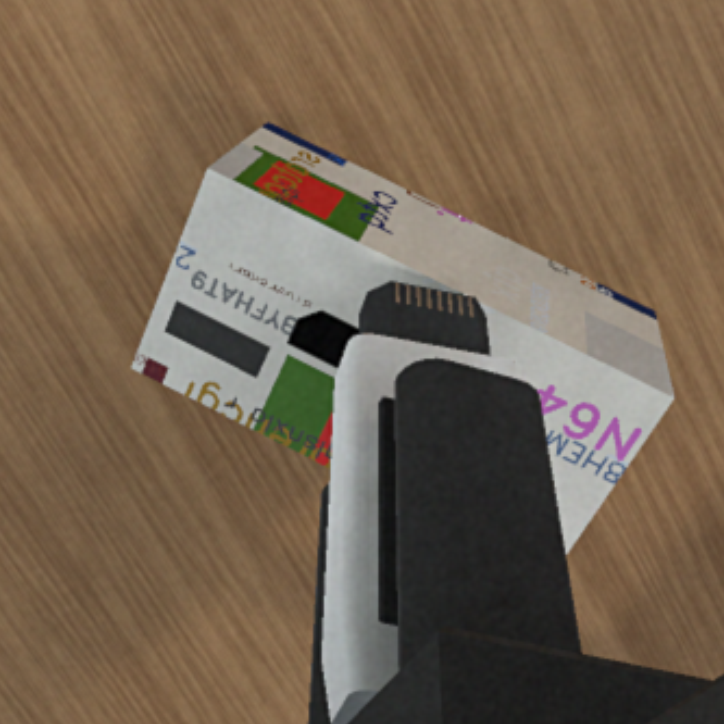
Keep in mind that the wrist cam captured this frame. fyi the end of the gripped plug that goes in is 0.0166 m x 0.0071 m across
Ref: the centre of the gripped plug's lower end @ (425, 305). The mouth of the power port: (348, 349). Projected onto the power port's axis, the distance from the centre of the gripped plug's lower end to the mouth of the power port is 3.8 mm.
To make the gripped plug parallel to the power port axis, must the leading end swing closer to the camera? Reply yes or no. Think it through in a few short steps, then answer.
Leading end at (425, 305)
10 mm back along its center line: (428, 363)
If it were straight, that would be at (414, 338)
The difference has a component of 20.5 px farther from the camera
At about 7.08 px/mm, that's 20.5 / 7.08 = 2.9 mm
Its rear end leans asin(2.9 / 10) = 17° that way, so its leading end points closer to the camera
=> no
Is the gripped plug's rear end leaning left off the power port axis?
no
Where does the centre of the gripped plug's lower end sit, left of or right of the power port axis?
right
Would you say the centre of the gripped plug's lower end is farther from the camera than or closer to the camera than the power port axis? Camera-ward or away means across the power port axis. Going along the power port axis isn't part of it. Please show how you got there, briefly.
Leading end at (425, 305), power port at (348, 349)
Gap along the axis ≈ 3.8 mm
Pushed straight in, it lands at (429, 294)
Its miss has a component of 81.4 px closer to the camera
Scale that way ≈ 6.31 px/mm
Offset = 81.4 / 6.31 = 12.9 mm
=> closer
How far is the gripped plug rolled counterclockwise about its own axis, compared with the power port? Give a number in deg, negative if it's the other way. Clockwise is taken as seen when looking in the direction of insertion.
+7
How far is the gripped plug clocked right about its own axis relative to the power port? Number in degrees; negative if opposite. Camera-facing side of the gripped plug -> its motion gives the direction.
-7
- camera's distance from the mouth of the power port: 13.3 cm
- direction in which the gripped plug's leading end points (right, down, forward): [0.02, -0.66, 0.75]
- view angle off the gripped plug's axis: 46 deg
